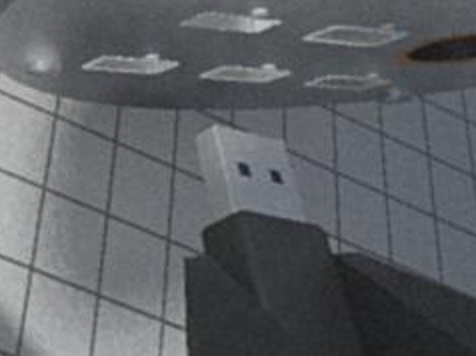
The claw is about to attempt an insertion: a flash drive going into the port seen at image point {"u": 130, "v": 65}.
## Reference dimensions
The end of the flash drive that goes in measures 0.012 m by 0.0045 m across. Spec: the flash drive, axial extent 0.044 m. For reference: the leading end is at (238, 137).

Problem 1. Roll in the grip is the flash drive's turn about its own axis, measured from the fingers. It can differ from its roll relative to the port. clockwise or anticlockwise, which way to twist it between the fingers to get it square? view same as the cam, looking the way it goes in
anticlockwise
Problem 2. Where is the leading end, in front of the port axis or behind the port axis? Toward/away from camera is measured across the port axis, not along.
in front
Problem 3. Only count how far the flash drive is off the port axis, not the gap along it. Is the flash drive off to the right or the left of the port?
It's off to the right.
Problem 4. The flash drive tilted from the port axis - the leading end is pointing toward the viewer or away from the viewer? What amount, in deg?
away, 14.3 deg
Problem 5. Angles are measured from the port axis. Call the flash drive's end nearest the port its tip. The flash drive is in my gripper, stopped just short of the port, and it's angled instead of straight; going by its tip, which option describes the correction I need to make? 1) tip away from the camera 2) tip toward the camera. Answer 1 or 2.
2
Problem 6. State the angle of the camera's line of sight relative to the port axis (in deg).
76.7 deg
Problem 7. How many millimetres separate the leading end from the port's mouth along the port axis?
12 mm
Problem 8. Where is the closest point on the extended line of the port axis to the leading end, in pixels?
(144, 148)
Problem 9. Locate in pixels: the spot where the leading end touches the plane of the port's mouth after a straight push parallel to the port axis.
(219, 51)
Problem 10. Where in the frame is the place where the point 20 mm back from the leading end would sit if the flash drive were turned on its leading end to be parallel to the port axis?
(275, 301)
